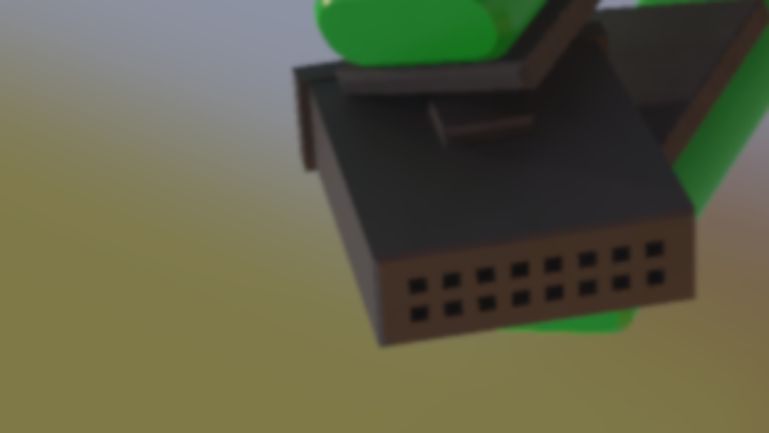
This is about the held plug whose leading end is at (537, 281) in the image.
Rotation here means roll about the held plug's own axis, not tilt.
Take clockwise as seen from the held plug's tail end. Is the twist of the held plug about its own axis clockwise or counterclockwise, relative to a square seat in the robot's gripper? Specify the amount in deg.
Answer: 18° counterclockwise
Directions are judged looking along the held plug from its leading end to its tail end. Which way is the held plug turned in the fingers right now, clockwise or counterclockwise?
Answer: Clockwise
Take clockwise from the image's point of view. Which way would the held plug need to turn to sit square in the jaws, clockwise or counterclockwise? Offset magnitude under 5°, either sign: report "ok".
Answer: Counterclockwise
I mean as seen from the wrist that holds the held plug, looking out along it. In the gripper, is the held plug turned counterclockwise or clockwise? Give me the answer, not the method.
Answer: Counterclockwise
